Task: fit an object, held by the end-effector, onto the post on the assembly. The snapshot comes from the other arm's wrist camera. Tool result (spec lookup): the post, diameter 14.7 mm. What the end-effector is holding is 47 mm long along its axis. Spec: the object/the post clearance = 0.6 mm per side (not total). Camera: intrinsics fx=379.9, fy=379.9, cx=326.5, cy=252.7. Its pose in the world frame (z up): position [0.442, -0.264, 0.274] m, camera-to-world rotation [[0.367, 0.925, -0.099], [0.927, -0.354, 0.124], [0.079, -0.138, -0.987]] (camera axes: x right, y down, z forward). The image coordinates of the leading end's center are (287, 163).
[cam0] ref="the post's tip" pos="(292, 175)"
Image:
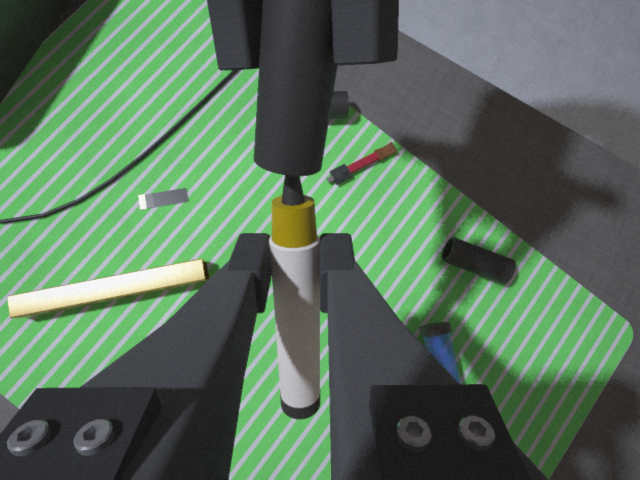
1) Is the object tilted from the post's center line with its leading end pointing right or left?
left
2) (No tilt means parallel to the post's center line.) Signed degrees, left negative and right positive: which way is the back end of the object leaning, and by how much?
+8°
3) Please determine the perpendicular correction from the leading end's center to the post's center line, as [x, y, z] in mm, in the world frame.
[-0.9, 1.5, -1.8]
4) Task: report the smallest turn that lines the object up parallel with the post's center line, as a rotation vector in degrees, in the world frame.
[4, -5, 7]
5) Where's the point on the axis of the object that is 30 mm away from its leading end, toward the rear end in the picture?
(300, 46)
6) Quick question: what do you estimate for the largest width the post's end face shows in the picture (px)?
15 px
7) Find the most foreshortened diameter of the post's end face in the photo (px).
4 px
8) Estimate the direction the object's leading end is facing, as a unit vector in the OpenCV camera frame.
[-0.16, 0.84, 0.51]
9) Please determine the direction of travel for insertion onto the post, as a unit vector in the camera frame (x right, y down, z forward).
[-0.01, 0.88, 0.48]
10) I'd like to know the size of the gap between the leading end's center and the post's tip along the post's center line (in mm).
4.0 mm
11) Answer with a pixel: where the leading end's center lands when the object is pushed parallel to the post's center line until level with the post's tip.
(288, 177)
